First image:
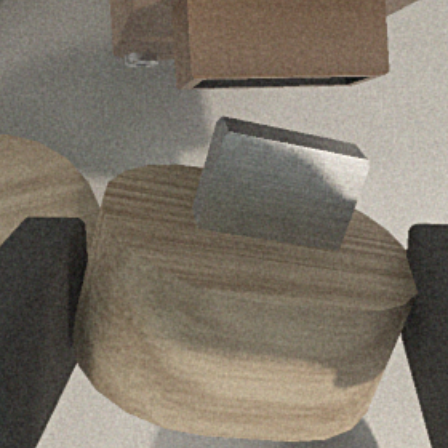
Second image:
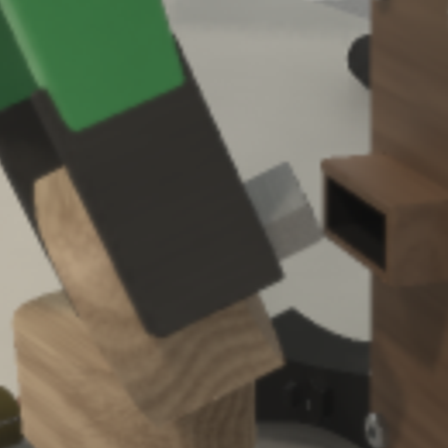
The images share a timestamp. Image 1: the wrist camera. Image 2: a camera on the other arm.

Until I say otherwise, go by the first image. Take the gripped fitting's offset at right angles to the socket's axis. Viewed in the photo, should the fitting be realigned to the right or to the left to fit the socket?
Left
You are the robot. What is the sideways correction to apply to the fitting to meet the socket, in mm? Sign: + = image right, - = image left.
-1.6 mm
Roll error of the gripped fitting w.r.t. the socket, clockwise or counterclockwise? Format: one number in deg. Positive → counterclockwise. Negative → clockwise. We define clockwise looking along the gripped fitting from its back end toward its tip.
+0.9
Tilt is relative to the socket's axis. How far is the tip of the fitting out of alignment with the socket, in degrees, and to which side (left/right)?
20.3 degrees, right
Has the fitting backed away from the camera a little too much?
No
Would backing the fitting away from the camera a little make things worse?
No
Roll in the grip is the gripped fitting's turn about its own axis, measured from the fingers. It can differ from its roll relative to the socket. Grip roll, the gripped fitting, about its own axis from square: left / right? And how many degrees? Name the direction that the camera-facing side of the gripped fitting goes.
Right, 13.9°
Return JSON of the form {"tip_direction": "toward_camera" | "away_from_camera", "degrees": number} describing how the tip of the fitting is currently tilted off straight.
{"tip_direction": "toward_camera", "degrees": 22.0}
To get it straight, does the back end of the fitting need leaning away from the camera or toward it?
Toward the camera
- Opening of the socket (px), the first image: (281, 82)
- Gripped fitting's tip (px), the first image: (295, 138)
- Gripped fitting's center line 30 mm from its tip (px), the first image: (236, 319)
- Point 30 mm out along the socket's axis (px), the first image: (293, 293)
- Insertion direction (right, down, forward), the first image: [-0.06, -1.00, -0.01]
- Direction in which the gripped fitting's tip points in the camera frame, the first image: [0.29, -0.89, -0.36]
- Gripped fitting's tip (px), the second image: (305, 198)
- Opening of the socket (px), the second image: (354, 221)
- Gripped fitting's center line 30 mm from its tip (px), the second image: (132, 287)
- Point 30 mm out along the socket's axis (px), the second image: (170, 242)
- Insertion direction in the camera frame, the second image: [0.89, -0.19, 0.42]
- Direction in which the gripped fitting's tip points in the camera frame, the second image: [0.89, -0.45, -0.01]
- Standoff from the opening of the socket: 0.82 cm
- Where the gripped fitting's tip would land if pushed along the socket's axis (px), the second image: (355, 193)
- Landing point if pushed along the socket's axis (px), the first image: (292, 77)
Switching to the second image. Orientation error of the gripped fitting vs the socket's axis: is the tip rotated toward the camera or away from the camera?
Toward
